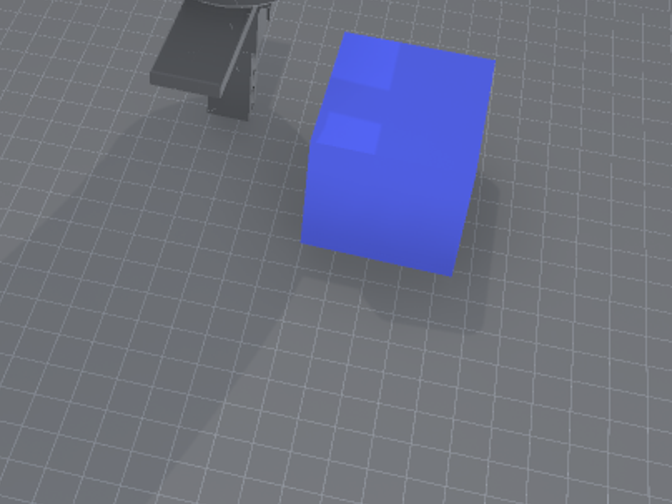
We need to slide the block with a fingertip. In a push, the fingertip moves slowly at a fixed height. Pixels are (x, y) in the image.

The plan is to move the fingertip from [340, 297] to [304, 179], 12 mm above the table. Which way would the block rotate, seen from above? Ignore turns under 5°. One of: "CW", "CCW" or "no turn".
CW

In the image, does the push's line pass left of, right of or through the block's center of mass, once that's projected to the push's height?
Left of it

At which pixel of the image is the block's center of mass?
[397, 152]
